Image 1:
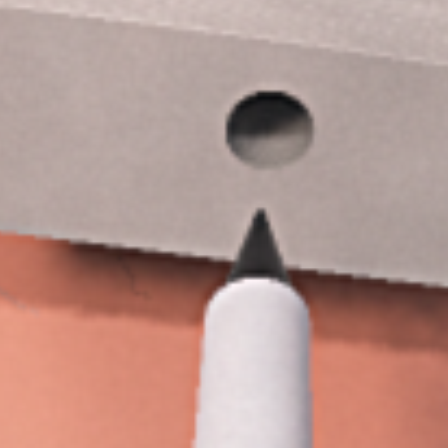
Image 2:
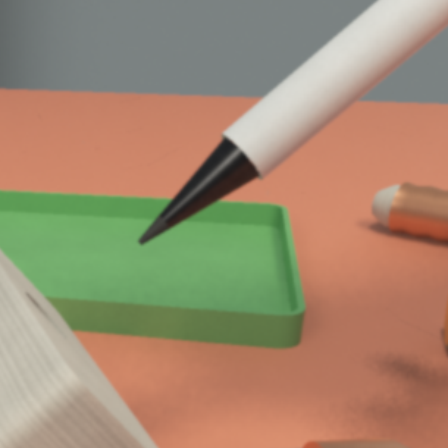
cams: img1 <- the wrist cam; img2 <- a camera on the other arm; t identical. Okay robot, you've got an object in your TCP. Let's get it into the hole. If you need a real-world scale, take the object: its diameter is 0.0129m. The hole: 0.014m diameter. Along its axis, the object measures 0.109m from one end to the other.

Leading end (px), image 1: [260, 213]
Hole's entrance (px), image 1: [269, 131]
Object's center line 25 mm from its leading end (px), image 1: [257, 311]
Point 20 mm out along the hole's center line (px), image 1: [273, 192]
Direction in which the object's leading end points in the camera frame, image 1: [0.02, -0.51, 0.86]
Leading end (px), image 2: [139, 243]
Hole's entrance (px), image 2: [46, 315]
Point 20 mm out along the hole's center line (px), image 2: [115, 255]
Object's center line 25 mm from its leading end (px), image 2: [232, 165]
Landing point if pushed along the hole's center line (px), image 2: [50, 320]
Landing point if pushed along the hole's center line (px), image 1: [257, 133]
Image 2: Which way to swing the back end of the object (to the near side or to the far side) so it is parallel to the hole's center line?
Far side
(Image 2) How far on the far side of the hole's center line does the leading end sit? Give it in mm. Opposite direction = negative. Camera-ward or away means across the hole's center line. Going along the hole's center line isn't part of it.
-1.4
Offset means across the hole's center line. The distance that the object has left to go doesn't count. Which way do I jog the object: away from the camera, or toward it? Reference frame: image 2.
away
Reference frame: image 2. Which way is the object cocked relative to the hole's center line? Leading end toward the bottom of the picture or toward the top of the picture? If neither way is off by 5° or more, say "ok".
ok
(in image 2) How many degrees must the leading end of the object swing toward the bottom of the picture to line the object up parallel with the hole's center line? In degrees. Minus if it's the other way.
1
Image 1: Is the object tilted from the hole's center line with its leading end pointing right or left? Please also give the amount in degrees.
2° right
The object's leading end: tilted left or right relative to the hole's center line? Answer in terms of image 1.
Right
